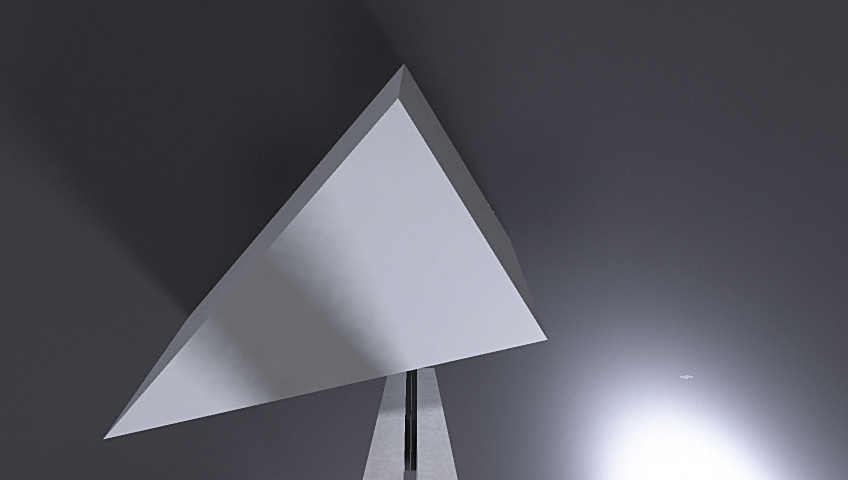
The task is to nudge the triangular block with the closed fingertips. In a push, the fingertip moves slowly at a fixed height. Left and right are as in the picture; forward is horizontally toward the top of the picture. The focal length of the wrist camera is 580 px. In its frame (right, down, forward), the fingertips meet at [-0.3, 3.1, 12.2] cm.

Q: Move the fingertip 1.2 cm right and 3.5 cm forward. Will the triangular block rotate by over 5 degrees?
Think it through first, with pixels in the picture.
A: The push goes from [411, 388] to [473, 235].
In the picture, it goes mostly up.
The center of mass is at [353, 252]. Projected to the push's height, it's at [357, 236].
The push's line passes right of the center of mass.
Pushing up, right of the center of mass, turns it counterclockwise.
Answer: Yes
